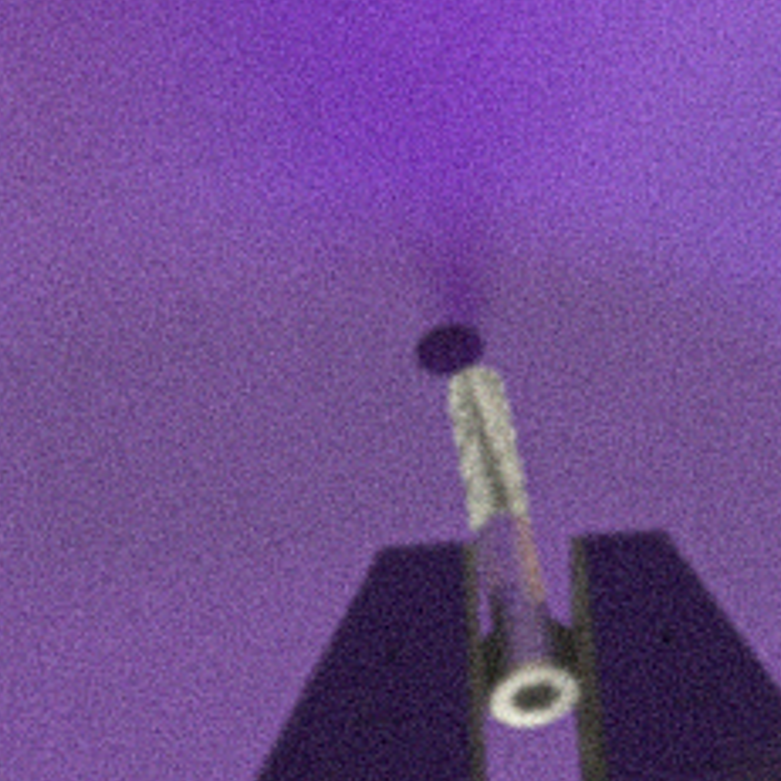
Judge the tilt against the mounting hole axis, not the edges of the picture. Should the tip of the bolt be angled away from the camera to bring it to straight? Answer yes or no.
yes

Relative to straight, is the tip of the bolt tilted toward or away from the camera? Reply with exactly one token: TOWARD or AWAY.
TOWARD

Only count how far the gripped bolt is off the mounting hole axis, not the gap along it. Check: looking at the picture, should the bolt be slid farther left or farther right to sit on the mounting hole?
Farther left

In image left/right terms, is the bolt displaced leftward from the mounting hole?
No

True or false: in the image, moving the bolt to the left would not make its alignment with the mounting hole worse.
True
